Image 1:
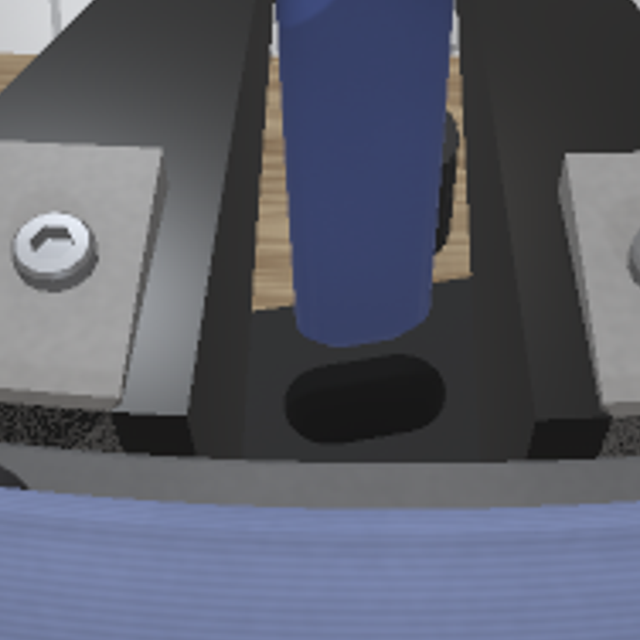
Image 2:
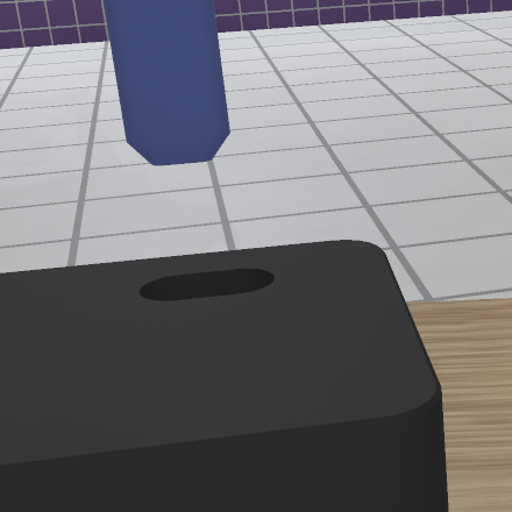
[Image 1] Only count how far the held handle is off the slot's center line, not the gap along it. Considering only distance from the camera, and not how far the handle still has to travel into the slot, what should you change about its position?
Move it farther from the camera

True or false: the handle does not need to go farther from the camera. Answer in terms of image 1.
False

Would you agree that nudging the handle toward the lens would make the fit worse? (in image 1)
Yes
